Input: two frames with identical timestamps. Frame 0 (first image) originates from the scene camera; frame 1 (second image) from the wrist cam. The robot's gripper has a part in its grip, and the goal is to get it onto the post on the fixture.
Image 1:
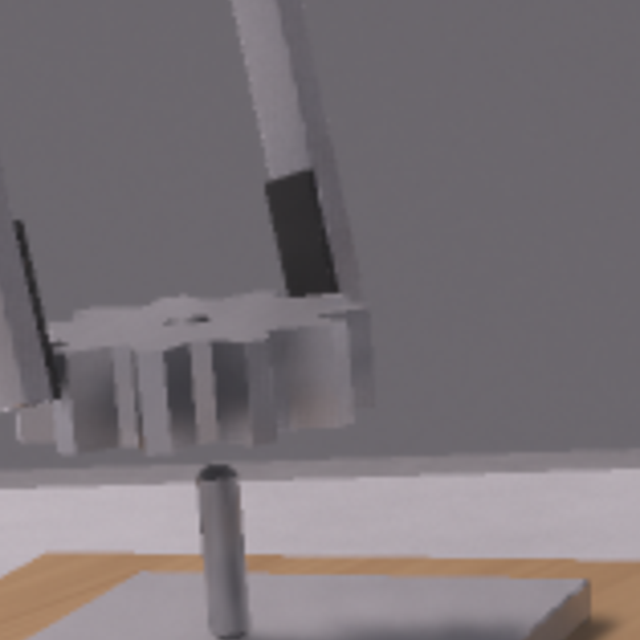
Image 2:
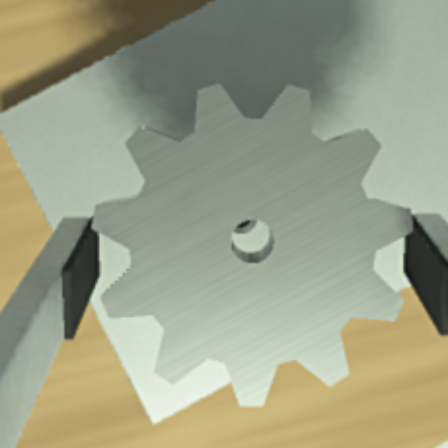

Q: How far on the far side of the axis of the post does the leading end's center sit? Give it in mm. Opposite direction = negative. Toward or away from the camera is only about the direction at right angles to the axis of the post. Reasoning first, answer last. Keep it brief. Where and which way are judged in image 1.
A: Leading end at (195, 418), post at (216, 466)
Gap along the axis ≈ 6.8 mm
Pushed straight on, it lands at (199, 467)
Its miss has a component of 0.9 px away from the camera
Scale that way ≈ 1.42 px/mm
Offset = 0.9 / 1.42 = 0.6 mm
Answer: 0.6
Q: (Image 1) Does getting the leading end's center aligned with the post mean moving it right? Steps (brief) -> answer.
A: Leading end at (195, 418), post at (216, 466)
Gap along the axis ≈ 6.8 mm
Pushed straight on, it lands at (199, 467)
Its miss has a component of 16.7 px left
Scale that way ≈ 7.31 px/mm
Offset = 16.7 / 7.31 = 2.3 mm
Answer: Yes
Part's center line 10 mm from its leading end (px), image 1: (189, 345)
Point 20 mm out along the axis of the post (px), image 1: (204, 321)
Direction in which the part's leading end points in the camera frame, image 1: [0.10, 0.96, 0.28]
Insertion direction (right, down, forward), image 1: [0.10, 0.96, 0.28]
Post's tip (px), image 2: (241, 217)
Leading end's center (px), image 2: (250, 232)
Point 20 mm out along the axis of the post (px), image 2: (243, 228)
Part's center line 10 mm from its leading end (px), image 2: (251, 239)
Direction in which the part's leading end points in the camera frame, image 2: [0.00, 0.06, 1.00]
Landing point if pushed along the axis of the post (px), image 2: (249, 228)
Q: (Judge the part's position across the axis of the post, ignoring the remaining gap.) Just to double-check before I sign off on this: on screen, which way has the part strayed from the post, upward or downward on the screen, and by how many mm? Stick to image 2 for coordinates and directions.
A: Downward, 1.9 mm
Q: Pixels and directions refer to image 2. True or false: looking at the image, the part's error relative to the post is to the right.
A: True
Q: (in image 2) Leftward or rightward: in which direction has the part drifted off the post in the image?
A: Rightward
